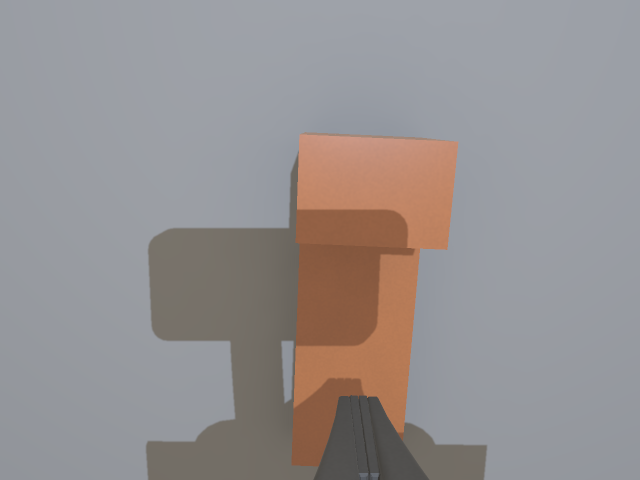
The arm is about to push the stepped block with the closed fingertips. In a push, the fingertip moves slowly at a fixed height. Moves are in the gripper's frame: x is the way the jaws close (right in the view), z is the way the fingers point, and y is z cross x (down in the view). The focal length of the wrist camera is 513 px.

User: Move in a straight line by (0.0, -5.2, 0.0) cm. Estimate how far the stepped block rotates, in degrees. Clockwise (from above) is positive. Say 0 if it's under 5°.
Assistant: 0
